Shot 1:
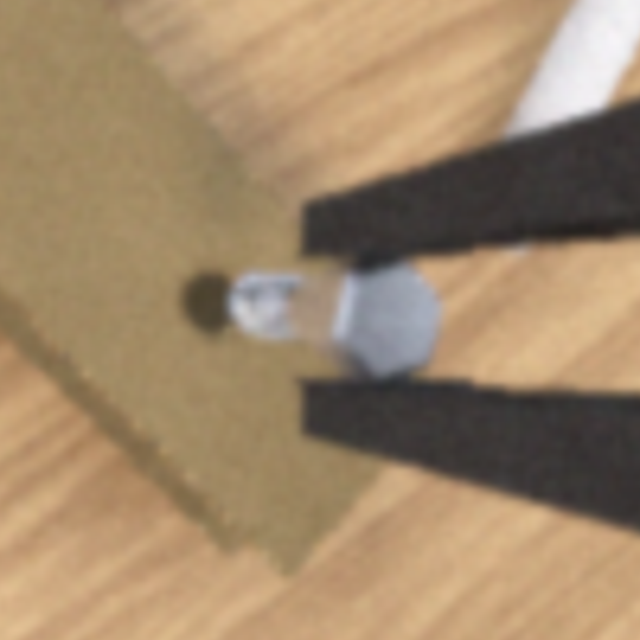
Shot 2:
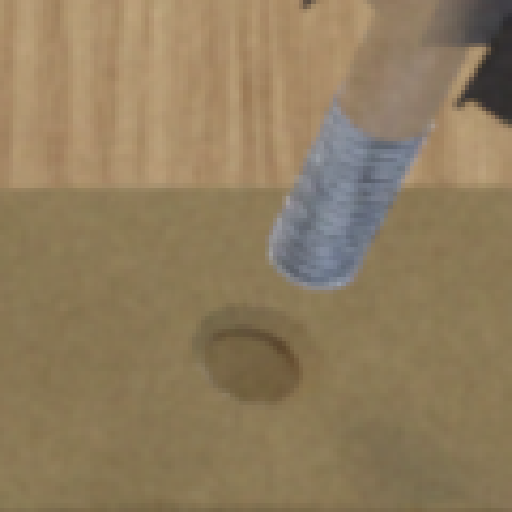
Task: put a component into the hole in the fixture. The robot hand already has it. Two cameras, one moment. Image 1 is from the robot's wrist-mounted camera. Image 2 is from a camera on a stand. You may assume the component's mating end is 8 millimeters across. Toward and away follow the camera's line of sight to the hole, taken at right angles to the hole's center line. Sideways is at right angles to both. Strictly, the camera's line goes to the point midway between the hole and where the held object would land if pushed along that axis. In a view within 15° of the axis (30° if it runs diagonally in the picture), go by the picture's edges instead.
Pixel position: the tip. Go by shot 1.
[256, 303]
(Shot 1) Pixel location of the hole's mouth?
[217, 302]
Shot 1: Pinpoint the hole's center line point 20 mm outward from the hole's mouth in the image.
[277, 305]
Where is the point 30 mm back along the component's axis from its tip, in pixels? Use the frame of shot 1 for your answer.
[360, 316]
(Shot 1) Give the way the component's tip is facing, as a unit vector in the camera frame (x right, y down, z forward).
[-0.46, -0.06, 0.89]
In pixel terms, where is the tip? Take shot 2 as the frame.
[311, 257]
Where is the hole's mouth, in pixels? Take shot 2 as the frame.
[257, 355]
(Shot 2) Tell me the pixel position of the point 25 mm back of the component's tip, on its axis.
[417, 40]
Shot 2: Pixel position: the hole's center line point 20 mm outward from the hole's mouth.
[338, 204]
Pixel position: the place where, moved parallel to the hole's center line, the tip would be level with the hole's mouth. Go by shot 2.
[258, 356]
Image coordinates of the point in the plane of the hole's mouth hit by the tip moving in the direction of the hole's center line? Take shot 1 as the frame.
[217, 301]
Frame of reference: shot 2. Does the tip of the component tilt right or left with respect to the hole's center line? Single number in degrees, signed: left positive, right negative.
-1.7
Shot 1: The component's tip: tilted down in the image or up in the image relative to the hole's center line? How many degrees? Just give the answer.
Up, 1.9°
